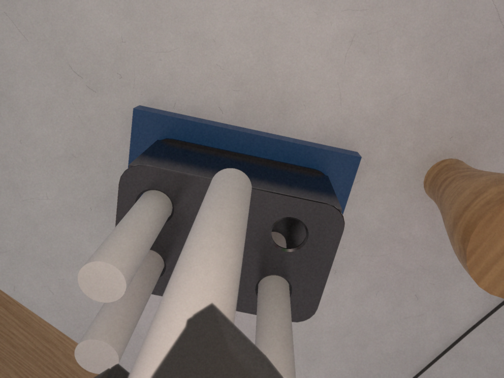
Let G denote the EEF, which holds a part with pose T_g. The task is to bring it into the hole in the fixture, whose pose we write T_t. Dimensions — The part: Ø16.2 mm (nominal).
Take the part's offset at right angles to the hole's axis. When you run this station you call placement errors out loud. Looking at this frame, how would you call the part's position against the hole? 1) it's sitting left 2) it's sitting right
1
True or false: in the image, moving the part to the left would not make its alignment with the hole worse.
False
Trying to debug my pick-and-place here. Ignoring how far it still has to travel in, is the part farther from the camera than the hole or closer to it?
Closer
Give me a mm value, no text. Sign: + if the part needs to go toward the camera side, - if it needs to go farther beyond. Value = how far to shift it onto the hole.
-33.0
